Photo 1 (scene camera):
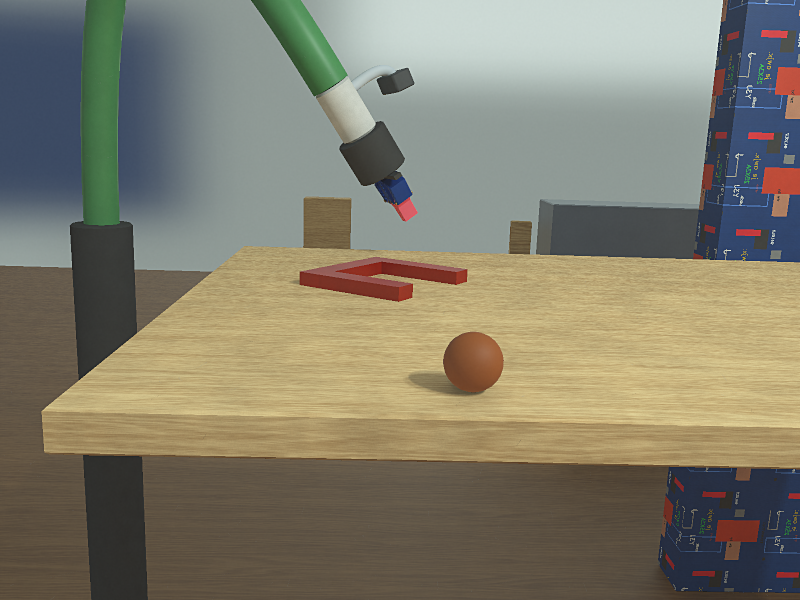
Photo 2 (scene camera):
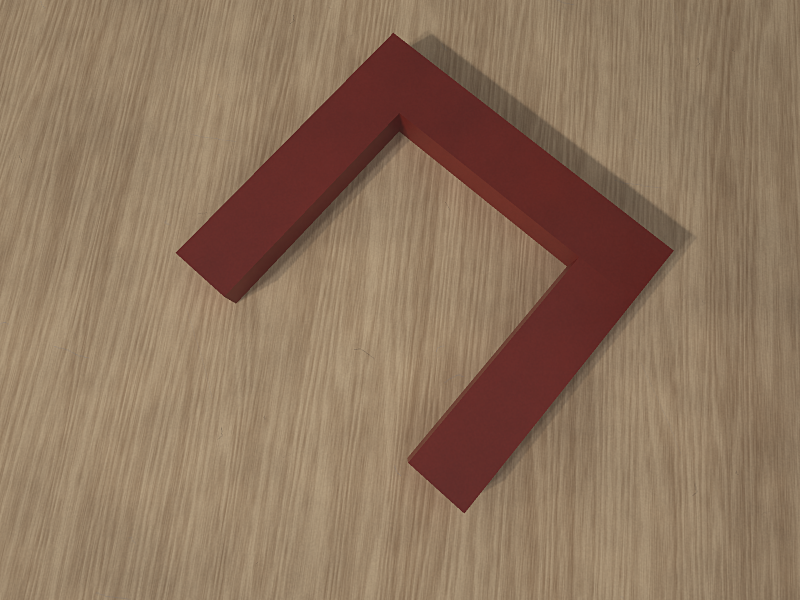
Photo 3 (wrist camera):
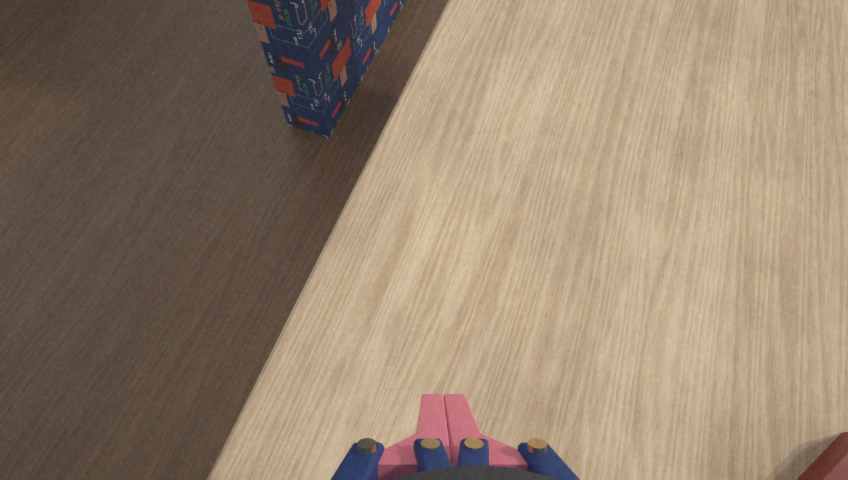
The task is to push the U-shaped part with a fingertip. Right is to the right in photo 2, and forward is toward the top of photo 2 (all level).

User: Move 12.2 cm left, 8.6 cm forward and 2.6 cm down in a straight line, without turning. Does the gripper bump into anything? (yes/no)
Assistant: no
